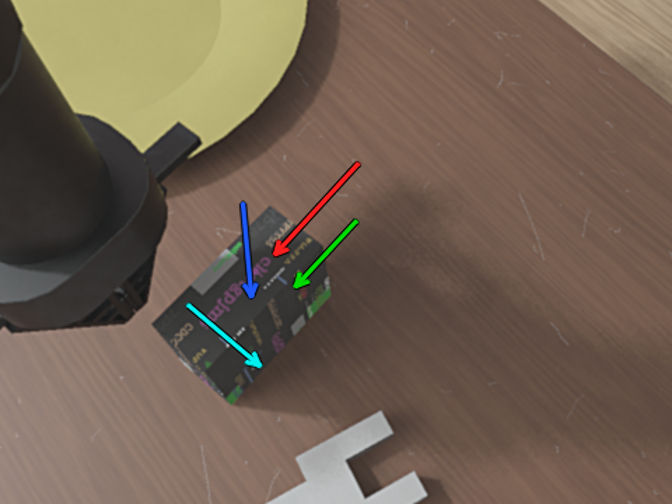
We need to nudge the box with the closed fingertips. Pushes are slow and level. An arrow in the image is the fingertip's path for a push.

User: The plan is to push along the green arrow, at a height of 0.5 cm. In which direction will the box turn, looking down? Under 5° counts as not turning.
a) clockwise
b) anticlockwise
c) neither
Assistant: c
